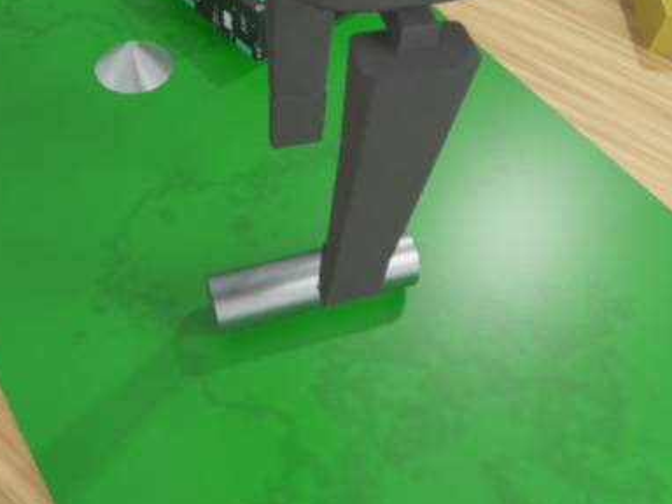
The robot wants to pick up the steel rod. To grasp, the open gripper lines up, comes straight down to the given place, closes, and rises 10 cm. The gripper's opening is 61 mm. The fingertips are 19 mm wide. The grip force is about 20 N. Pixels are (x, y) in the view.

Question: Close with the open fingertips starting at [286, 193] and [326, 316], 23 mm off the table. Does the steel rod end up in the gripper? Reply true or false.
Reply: false
